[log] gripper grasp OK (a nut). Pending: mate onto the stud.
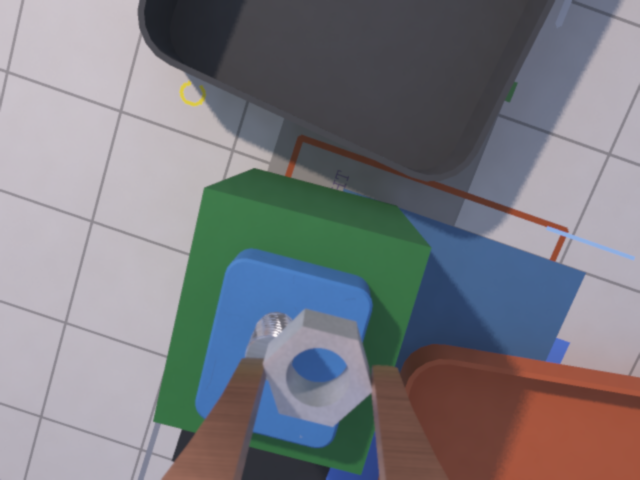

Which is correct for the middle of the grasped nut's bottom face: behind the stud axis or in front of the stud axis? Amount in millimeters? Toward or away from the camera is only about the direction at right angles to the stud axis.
9 mm in front
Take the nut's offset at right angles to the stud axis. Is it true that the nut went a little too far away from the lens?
No
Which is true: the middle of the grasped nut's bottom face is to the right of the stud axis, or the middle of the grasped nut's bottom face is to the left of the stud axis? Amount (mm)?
11 mm right
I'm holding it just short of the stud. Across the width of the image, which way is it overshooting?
To the right.
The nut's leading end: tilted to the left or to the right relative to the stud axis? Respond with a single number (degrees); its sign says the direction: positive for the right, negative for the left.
-1
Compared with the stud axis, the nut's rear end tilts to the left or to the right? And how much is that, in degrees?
1 degree right
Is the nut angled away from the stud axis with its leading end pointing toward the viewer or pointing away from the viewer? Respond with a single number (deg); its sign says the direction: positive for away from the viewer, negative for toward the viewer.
-2
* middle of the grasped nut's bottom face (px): (319, 355)
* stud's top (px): (268, 358)
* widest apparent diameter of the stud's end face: 48 px
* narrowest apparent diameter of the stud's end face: 44 px
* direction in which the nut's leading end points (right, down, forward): [0.03, -0.23, 0.97]
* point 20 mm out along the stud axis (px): (256, 397)
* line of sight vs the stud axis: 24 degrees
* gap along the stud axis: 13 mm
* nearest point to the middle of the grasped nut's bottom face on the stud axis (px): (260, 383)
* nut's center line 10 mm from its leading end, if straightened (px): (317, 375)
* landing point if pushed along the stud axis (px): (321, 333)
